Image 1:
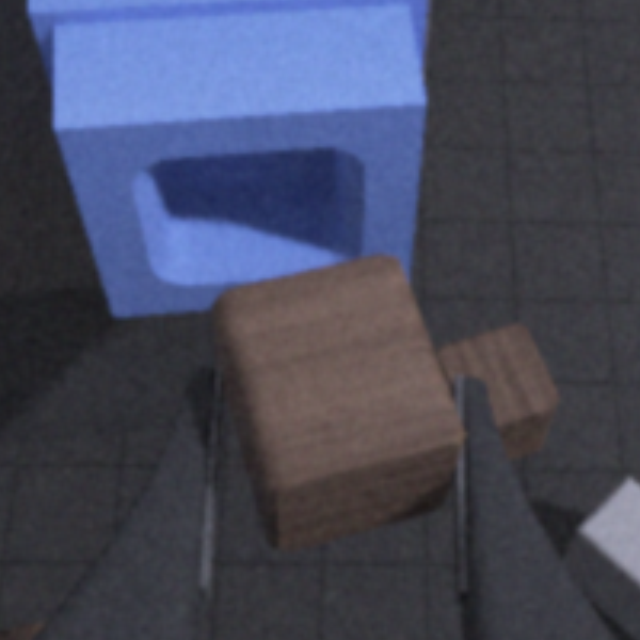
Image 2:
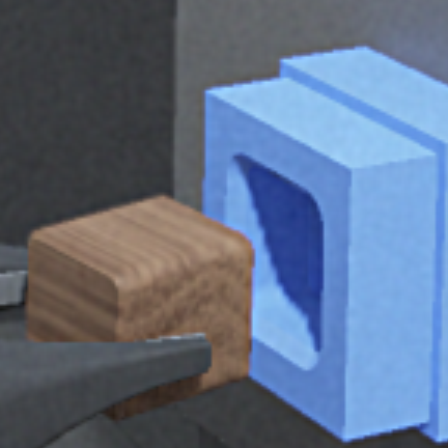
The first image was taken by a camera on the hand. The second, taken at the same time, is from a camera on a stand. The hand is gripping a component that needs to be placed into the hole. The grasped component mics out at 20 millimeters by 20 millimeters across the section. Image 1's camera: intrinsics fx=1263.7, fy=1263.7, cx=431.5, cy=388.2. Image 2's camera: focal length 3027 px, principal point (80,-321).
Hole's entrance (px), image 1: (254,220)
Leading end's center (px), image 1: (304,315)
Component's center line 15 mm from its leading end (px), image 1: (344,437)
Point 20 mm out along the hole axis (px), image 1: (269,378)
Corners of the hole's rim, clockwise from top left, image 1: (148,172), (347,157), (346,262), (171,277)
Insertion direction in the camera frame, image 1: [-0.14, -0.89, 0.44]
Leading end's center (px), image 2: (206,285)
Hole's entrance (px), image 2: (272,259)
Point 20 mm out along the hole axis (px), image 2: (141,284)
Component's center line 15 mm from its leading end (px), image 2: (116,312)
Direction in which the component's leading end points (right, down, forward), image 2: [0.78, -0.10, 0.61]
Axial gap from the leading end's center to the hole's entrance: 12.8 mm
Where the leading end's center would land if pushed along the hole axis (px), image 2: (290,269)
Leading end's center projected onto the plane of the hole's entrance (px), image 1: (293,217)
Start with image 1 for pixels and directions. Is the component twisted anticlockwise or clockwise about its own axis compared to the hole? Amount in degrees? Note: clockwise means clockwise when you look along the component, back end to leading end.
1.8° clockwise
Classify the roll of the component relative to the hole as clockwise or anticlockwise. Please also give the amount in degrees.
1.8° clockwise
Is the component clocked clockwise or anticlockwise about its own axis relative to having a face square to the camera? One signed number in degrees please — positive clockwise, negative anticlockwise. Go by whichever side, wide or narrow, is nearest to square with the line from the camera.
9.6
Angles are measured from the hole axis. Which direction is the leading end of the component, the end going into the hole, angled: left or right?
left
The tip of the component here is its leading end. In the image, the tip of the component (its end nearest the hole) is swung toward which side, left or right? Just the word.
left
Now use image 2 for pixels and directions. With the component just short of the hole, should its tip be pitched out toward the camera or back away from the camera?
Out toward the camera
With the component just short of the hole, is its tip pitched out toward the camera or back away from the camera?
Back away from the camera
